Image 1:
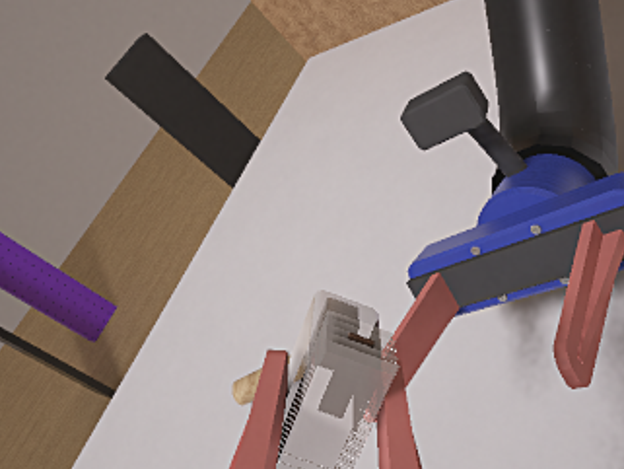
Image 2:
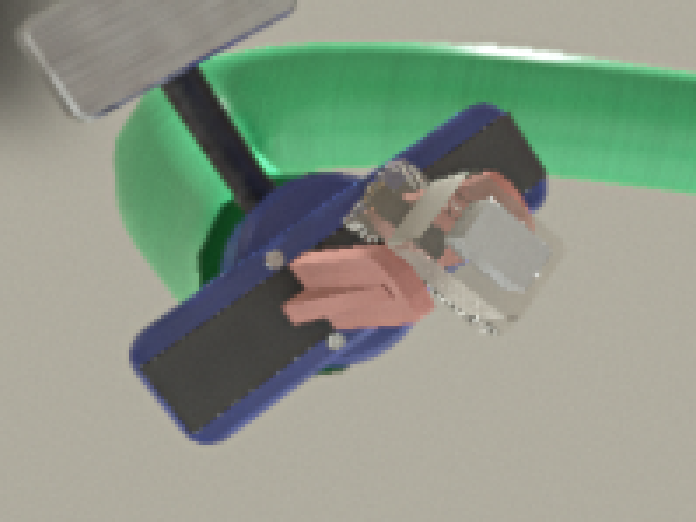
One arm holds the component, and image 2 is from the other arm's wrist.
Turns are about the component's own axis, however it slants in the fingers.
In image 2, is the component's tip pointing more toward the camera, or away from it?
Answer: Toward

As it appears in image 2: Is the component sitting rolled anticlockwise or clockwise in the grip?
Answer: Anticlockwise

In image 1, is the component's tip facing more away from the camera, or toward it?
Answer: Away
